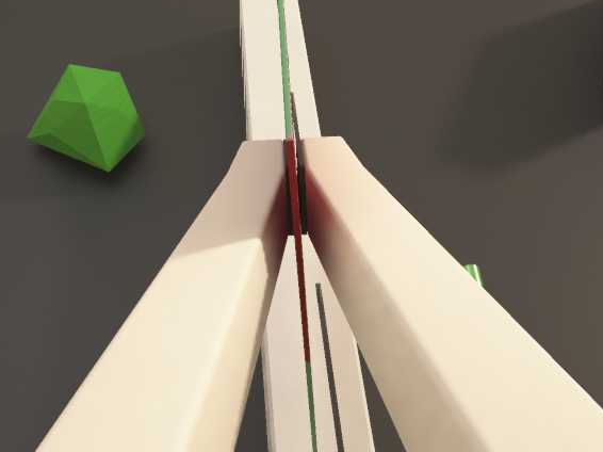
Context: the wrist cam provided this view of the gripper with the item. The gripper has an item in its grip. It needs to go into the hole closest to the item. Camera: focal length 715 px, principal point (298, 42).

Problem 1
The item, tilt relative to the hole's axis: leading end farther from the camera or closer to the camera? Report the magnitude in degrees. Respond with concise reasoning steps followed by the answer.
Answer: If it were straight, the item would be seen about 27° from end-on
It's seen about 31° from end-on
Its back end leans 31 - 27 = 4° farther from the camera, so its leading end points closer to the camera
Answer: 4° closer
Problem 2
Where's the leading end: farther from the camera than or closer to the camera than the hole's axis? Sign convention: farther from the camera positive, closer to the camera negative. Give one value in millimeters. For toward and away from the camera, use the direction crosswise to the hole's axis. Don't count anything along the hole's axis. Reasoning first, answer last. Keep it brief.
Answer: Leading end at (306, 326), hole at (333, 394)
Gap along the axis ≈ 9.7 mm
Pushed straight in, it lands at (305, 347)
Its miss has a component of 43.1 px farther from the camera
Scale that way ≈ 4.37 px/mm
Offset = 43.1 / 4.37 = 9.9 mm
Answer: 9.9
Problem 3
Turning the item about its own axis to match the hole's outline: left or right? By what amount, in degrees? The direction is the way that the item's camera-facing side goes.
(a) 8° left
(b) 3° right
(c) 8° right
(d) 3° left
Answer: b
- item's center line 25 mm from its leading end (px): (300, 258)
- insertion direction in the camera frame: [-0.02, 0.75, 0.66]
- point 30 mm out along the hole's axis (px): (341, 328)
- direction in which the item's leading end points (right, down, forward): [0.05, 0.80, 0.60]
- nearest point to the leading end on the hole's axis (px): (335, 374)
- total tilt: 6°
